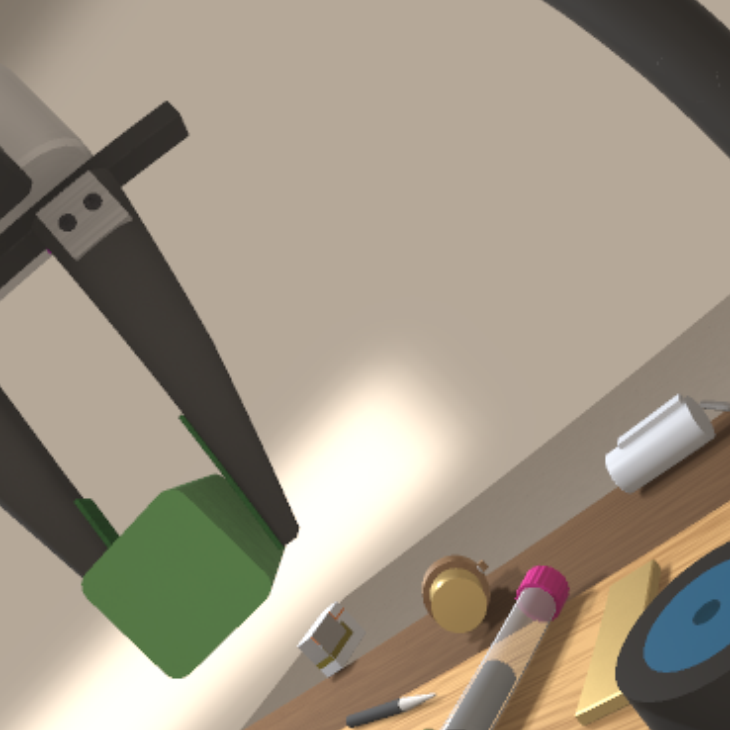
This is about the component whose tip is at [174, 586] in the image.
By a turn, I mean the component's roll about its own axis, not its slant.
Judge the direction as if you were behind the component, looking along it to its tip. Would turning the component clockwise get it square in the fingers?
No
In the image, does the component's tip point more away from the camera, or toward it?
Toward
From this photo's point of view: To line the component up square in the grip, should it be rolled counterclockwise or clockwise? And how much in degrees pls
9° clockwise
